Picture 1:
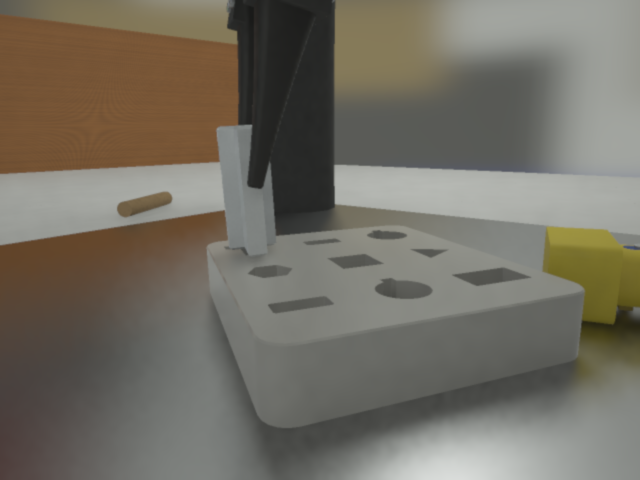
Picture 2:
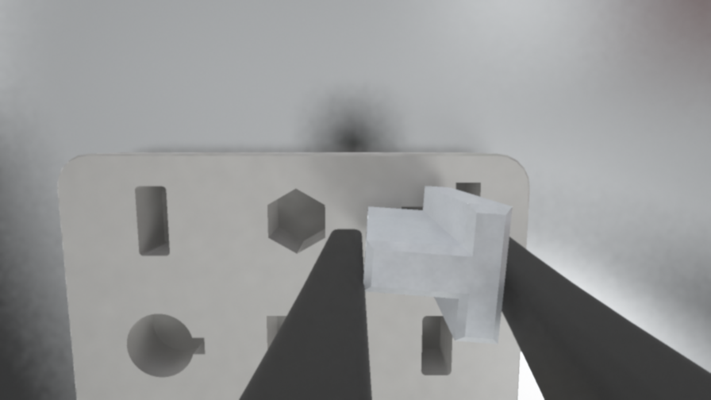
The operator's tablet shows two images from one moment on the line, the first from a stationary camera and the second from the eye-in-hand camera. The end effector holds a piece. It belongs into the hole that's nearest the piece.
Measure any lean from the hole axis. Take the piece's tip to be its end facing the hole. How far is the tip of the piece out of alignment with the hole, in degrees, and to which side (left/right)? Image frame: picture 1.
2 degrees, right
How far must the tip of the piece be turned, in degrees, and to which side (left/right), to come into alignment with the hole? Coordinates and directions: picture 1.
2 degrees, left
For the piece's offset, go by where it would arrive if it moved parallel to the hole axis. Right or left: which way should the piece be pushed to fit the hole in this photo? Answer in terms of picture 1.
It should be pushed to the left.
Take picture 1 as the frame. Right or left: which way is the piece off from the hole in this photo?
It's off to the right.
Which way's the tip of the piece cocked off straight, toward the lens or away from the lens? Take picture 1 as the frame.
Away
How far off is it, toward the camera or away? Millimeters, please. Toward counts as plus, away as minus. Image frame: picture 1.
+9 mm
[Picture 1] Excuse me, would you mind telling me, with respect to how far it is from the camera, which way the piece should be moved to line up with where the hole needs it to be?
Farther from the camera
